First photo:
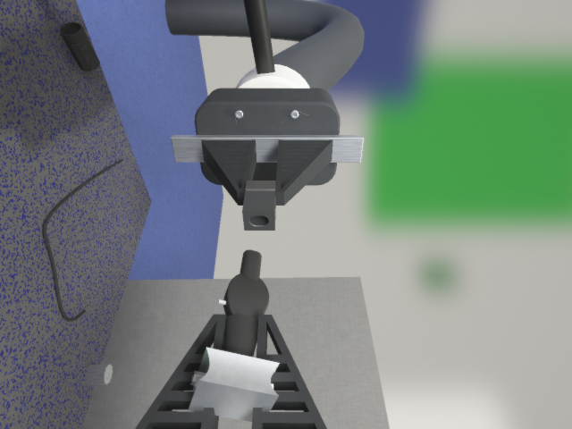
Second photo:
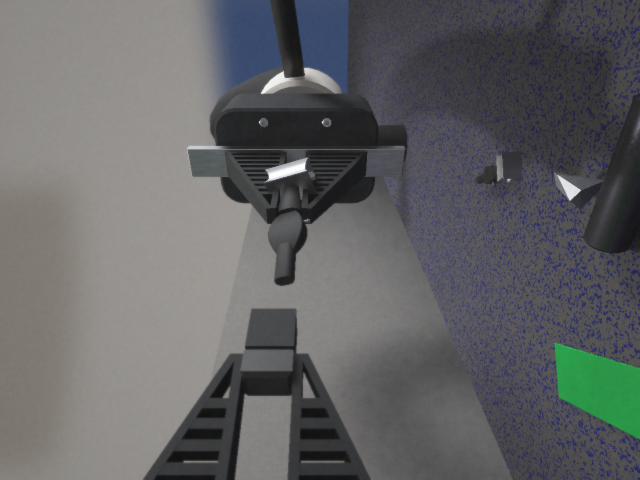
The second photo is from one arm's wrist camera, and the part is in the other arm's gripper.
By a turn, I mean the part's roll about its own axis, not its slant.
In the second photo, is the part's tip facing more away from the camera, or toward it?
Toward
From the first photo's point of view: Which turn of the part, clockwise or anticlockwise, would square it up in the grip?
Anticlockwise
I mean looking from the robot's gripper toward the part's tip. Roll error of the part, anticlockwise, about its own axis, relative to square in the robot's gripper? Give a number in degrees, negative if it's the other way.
-19
